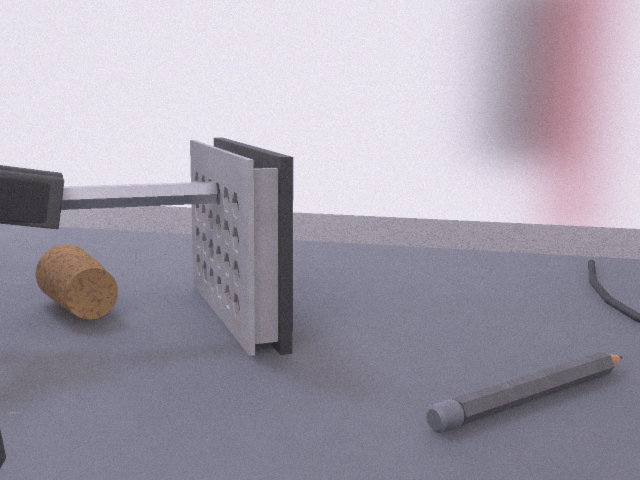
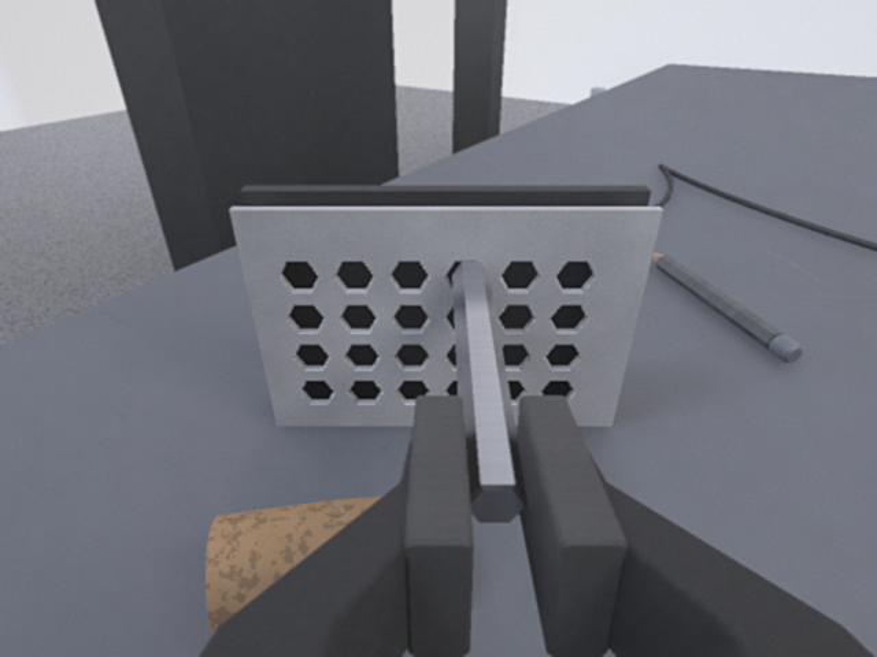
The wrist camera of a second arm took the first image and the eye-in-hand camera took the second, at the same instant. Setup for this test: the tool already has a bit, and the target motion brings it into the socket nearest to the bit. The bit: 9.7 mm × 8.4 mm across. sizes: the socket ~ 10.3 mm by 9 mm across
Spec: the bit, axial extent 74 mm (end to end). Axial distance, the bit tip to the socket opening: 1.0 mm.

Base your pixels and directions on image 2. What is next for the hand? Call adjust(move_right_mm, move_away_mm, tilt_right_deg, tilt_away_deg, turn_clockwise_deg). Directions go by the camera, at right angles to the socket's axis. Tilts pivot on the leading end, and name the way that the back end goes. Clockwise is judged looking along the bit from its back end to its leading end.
adjust(-1.6, 1.0, 0, 0, 0)

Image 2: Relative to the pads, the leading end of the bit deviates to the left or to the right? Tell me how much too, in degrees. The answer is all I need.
0°
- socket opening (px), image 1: (217, 194)
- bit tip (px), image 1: (216, 192)
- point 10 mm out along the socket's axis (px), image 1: (193, 195)
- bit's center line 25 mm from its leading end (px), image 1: (154, 194)
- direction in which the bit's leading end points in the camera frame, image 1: [0.94, -0.06, 0.34]
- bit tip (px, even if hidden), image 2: (470, 275)
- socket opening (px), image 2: (464, 277)
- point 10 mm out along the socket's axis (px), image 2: (466, 295)
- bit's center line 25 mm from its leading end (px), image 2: (476, 326)
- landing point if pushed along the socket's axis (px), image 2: (470, 273)
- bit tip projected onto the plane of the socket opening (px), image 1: (218, 192)

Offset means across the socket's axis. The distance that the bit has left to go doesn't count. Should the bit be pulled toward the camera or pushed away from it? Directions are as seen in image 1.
pushed

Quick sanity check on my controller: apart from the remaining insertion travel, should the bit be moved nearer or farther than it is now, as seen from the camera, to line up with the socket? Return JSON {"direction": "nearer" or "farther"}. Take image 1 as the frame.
{"direction": "farther"}
